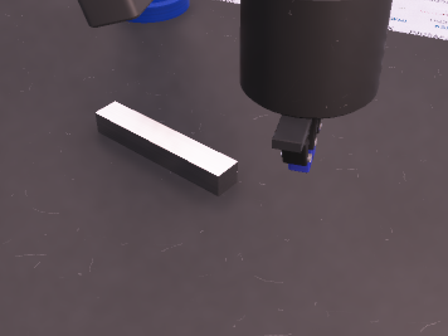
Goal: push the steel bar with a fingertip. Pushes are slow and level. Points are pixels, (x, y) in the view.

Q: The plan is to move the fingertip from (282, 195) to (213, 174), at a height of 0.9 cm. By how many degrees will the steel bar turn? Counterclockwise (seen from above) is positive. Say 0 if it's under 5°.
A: 0
